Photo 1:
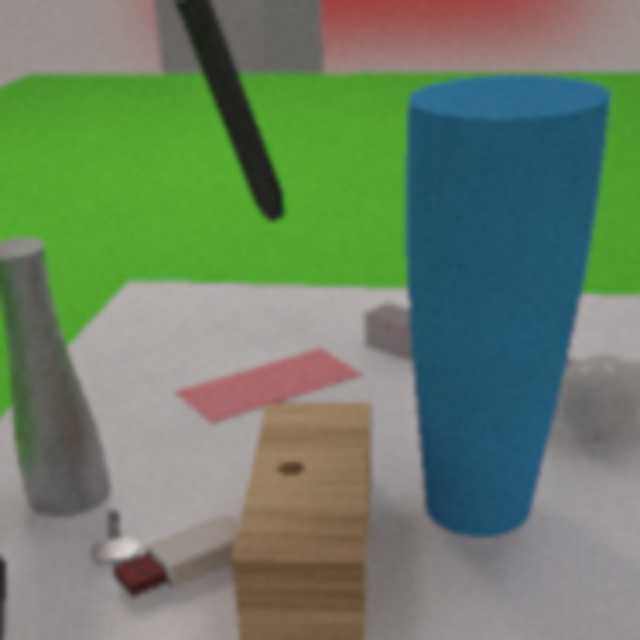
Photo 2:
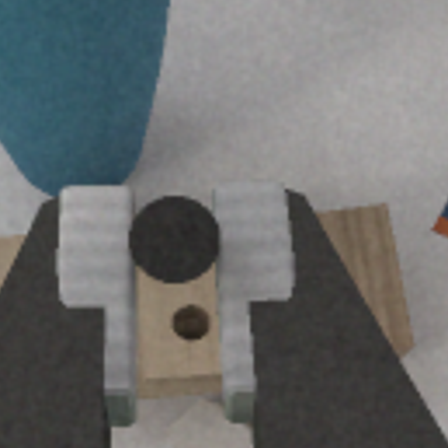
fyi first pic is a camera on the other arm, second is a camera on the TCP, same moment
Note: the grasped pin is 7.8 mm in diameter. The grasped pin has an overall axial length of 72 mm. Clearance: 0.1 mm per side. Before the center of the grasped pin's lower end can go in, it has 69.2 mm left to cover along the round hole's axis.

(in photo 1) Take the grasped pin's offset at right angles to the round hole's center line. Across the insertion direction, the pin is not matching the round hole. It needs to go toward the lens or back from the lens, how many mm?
Toward the lens, 3.6 mm.
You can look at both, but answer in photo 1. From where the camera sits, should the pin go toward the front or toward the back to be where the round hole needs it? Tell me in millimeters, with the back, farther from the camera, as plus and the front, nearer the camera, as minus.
-3.6 mm
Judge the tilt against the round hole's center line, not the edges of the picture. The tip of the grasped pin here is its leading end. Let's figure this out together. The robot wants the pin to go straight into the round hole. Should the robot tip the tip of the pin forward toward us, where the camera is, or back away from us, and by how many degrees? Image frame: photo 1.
Back away from us, 4 degrees.
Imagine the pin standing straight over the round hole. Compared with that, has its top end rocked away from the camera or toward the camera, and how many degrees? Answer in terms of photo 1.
Away from the camera, 4 degrees.
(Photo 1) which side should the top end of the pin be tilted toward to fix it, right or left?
right
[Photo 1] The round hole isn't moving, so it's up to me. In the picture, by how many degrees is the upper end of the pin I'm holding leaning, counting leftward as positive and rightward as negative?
18°
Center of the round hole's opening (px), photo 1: (291,468)
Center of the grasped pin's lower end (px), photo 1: (276,218)
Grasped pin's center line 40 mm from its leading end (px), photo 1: (210,47)
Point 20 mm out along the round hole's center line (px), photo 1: (287,405)
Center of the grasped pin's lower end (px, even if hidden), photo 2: (174,226)
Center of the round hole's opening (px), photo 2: (191,322)
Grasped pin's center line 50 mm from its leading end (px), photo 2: (174,234)
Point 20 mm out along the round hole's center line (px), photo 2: (193,300)
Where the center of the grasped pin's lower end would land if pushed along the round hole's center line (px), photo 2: (173,324)
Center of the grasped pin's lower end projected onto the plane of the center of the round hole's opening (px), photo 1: (291,461)
